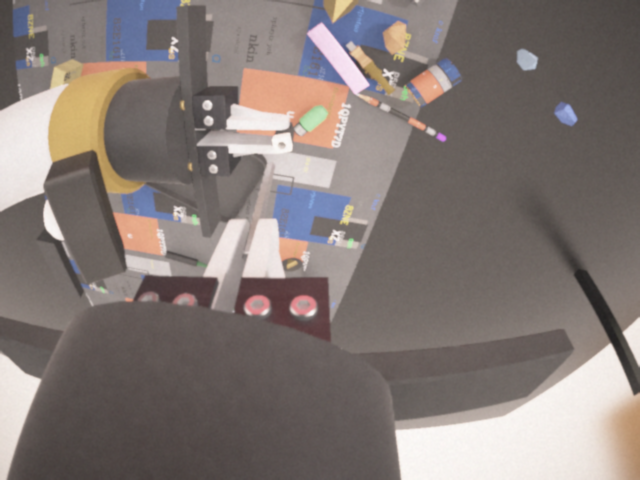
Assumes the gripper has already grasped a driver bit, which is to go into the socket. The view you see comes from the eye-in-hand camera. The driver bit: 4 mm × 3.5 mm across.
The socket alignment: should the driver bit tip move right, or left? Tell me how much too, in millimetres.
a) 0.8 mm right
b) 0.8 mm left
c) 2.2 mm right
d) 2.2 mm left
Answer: c

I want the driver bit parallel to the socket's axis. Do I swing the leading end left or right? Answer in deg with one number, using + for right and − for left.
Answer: 1

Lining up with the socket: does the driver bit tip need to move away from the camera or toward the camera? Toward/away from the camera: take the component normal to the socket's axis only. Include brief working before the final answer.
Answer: Leading end at (270, 165), socket at (281, 145)
Gap along the axis ≈ 12.6 mm
Pushed straight in, it lands at (274, 154)
Its miss has a component of 10.2 px away from the camera
Scale that way ≈ 2.0 px/mm
Offset = 10.2 / 2.0 = 5.1 mm
Answer: Toward

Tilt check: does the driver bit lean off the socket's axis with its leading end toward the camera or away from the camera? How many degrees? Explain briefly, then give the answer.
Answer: If it were straight, the driver bit would be seen about 26° from end-on
It's seen about 21° from end-on
Its rear end leans 26 - 21 = 5° toward the camera, so its leading end points away from the camera
Answer: Away, 5°

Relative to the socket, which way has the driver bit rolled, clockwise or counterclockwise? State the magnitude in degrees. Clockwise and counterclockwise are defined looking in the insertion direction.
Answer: Hard to tell from this view: somewhere between 18° clockwise and 11° counterclockwise. I'd look again from closer, or from another side.
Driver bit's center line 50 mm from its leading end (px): (255, 228)
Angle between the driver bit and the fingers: 5°
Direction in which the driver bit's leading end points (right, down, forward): [-0.05, -0.56, 0.82]
